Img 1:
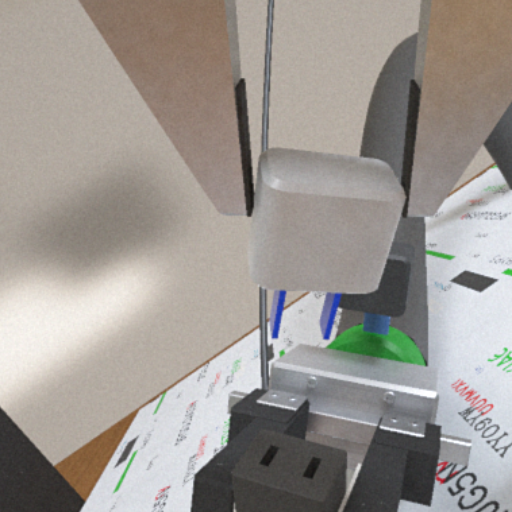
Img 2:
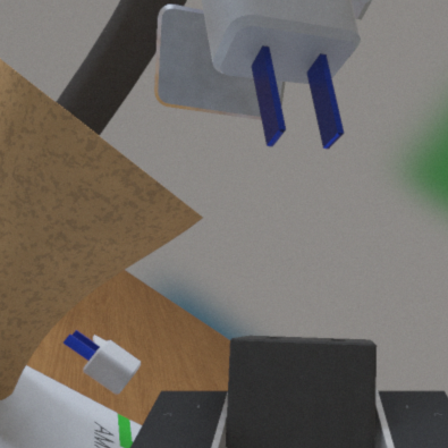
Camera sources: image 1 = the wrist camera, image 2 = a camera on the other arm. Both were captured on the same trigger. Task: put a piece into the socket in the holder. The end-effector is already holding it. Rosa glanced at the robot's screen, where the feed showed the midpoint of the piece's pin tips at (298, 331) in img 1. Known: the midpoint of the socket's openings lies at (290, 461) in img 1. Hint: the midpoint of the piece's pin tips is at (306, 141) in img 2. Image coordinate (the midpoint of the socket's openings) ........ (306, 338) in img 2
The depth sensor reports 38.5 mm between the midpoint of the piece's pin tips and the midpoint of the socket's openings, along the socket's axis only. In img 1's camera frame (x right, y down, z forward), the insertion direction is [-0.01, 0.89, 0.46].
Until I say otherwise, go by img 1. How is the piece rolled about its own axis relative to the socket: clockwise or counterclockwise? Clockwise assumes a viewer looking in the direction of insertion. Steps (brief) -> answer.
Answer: Across its leading end, its midline runs from (270, 330) to (326, 332)
Matched to the socket, that would run from (272, 320) to (325, 342)
So it's rolled about 31° counterclockwise
=> counterclockwise
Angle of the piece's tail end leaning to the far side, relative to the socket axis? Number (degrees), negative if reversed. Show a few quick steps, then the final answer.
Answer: If it were straight, the piece would be seen about 59° from end-on
It's seen about 49° from end-on
Its tail end leans 59 - 49 = 10° to the near side, so its leading end points to the far side
=> -10
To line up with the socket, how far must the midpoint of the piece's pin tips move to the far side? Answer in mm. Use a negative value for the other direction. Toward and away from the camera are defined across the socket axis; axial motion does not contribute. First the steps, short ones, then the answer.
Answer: Img 1: leading end at (298, 331), socket at (290, 461)
Img 2: leading end at (306, 141), socket at (306, 338)
Let g be the gap along the axis, d the offset away from img 1's camera, and s the offset to the right in img 1
s ≈ 2.9 mm
In img 1 it looks 30.4 mm out along the axis: 0.71 g + 0.71 d - 0.01 s = 30.4
In img 2 it looks 38.3 mm out along the axis: 1.0 g - 0.04 d - 0.01 s = 38.3
Solving: g = 38.5 mm, d = 4.4 mm
=> -4.4
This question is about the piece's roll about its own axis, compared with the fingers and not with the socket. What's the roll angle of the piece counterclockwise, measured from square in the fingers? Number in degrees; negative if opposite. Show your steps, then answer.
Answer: Across its leading end, its midline runs from (270, 330) to (326, 332)
Square in the fingers, that would run from (270, 327) to (327, 335)
So it's rolled about 10° counterclockwise
=> 10
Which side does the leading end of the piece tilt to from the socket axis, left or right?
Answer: left
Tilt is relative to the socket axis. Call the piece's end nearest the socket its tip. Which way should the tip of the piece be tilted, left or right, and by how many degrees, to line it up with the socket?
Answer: Right, 10 degrees
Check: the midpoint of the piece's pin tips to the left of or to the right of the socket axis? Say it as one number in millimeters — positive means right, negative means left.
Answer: 2.9
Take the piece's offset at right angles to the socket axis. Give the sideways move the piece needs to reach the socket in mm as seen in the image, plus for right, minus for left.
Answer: -2.9 mm
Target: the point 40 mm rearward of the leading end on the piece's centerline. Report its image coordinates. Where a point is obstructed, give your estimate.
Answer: (330, 185)
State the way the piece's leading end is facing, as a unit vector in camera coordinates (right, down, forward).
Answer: [-0.20, 0.78, 0.60]
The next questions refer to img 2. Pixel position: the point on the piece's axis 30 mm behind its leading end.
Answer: (278, 10)
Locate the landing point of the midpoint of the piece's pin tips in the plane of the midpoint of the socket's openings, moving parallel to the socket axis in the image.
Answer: (299, 339)
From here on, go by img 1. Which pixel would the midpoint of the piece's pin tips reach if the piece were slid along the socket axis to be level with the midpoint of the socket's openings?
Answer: (301, 449)
